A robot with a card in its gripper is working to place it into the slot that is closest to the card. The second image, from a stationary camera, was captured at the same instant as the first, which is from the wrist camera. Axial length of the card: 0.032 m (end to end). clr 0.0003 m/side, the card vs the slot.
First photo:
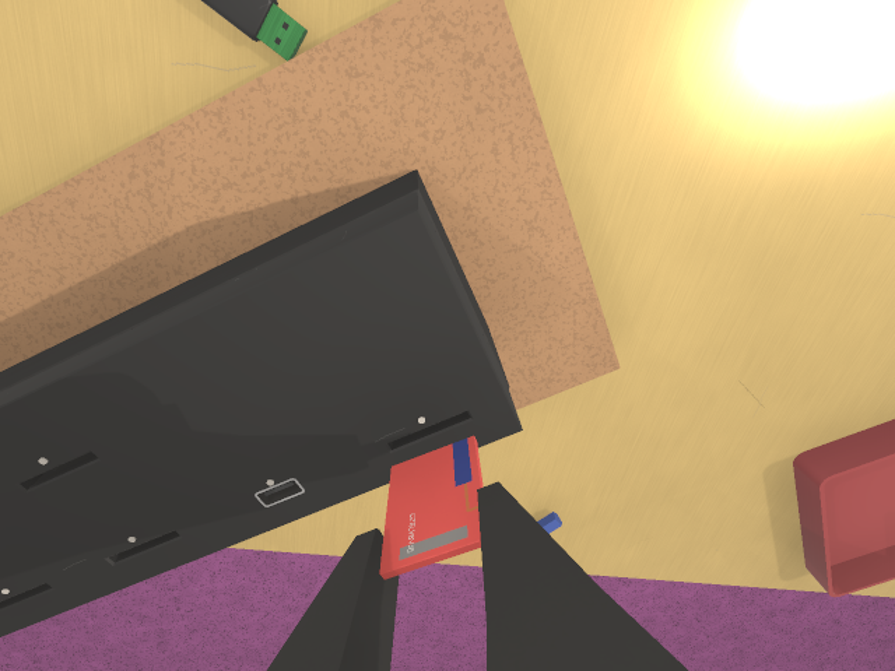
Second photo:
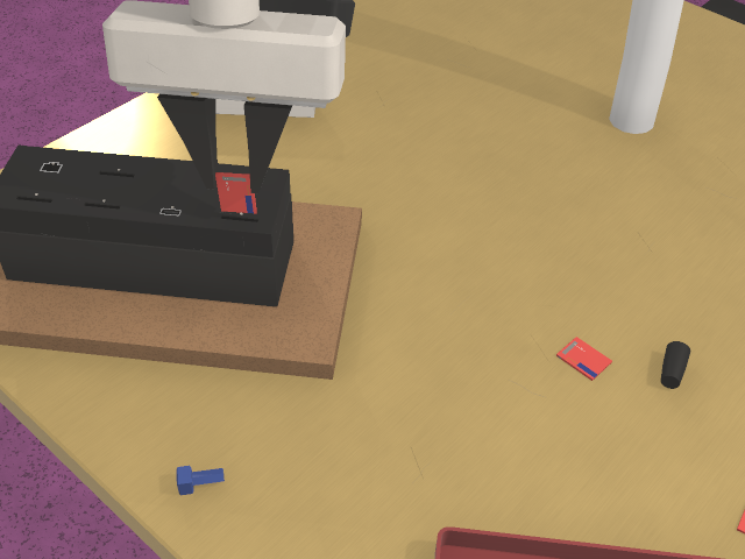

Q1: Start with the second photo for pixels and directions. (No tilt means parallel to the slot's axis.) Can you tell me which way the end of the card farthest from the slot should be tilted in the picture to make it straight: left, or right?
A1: Right

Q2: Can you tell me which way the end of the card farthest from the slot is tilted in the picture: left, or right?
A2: Left

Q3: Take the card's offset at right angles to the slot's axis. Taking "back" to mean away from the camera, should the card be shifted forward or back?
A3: back
